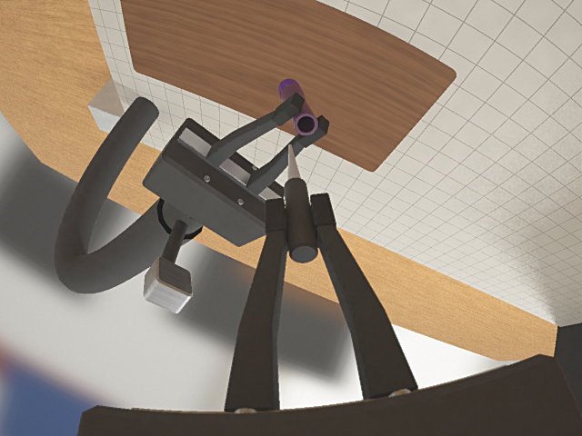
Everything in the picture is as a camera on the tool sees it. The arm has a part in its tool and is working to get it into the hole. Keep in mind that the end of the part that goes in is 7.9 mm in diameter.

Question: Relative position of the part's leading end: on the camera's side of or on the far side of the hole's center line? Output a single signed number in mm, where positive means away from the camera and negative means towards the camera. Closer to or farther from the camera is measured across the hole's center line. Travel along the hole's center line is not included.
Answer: +7.5

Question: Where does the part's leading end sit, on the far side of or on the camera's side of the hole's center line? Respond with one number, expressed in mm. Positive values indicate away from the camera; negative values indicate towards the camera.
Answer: +7.5

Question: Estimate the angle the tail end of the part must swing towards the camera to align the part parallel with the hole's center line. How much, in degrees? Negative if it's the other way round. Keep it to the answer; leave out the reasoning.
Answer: +4

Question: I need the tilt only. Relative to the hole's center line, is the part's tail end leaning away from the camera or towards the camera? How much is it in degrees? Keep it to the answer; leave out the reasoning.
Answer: 4° away

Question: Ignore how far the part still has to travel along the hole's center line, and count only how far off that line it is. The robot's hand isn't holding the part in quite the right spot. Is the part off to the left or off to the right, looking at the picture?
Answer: It's off to the left.

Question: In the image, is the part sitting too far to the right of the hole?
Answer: No

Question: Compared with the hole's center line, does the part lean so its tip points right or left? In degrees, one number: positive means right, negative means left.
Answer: +4
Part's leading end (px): [290, 145]
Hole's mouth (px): [306, 124]
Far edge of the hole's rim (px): [308, 132]
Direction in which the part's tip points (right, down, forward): [-0.06, -0.63, 0.78]
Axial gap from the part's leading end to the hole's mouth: 5.8 mm
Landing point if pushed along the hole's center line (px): [289, 142]
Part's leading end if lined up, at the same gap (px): [307, 127]
